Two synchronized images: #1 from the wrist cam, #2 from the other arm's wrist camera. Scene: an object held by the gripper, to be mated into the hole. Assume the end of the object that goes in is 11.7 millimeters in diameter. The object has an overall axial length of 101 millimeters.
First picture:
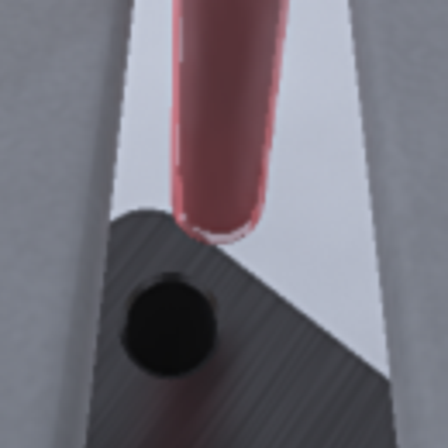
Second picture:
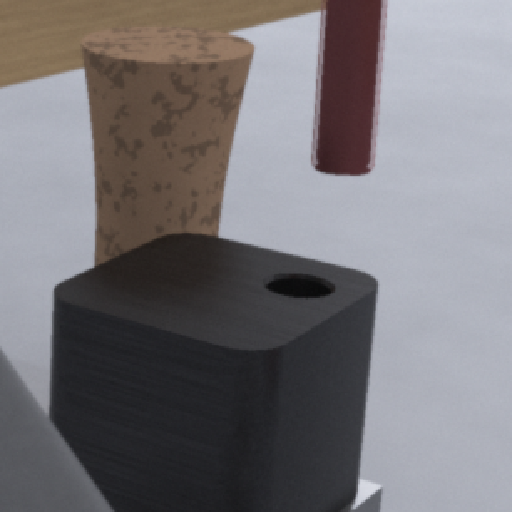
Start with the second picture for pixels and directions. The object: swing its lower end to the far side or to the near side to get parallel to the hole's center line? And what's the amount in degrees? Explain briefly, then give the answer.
If it were straight, the object would be seen about 74° from end-on
It's seen about 76° from end-on
Its rear end leans 76 - 74 = 2° to the far side, so its lower end points to the near side
So: far side, 2°
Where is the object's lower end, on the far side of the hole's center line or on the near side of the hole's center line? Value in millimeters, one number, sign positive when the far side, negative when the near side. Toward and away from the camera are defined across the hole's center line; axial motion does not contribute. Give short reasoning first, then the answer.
The second picture: lower end at (342, 168), hole at (298, 285)
The first picture: lower end at (217, 201), hole at (171, 324)
Let g be the gap along the axis, d the offset away from the second picture's camera, and s the offset to the right in the second picture
s ≈ 6.2 mm
In the second picture it looks 22.8 mm out along the axis: 0.94 g + 0.34 d = 22.8
In the first picture it looks 4.3 mm across the axis (right is positive): -0.99 d + 0.14 s = 4.3
Solving: g = 25.5 mm, d = -3.5 mm
So: -3.5
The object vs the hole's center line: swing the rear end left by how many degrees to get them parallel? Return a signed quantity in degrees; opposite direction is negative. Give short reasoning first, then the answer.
Lower end at (342, 168)
20 mm back along its center line: (349, 65)
If it were straight, that would be at (351, 66)
The difference has a component of 2.0 px left
At about 5.55 px/mm, that's 2.0 / 5.55 = 0.4 mm
Its rear end leans asin(0.4 / 20) = 1° that way, so its lower end points right
So: -1
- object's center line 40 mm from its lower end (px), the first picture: (229, 29)
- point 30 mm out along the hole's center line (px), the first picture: (180, 227)
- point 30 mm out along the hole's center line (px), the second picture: (311, 139)
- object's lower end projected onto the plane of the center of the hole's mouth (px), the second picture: (330, 294)
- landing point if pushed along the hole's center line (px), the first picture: (206, 285)
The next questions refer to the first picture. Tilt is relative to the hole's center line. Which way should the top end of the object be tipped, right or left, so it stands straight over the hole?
It should be tipped right.
